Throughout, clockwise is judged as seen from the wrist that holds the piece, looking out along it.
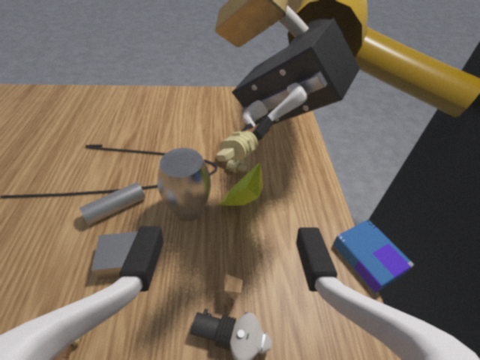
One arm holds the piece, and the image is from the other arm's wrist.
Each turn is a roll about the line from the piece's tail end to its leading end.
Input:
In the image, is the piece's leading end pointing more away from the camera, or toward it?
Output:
toward

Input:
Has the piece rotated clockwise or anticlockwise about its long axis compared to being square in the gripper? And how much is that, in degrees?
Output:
anticlockwise, 10°

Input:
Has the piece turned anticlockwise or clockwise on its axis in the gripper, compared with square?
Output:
anticlockwise
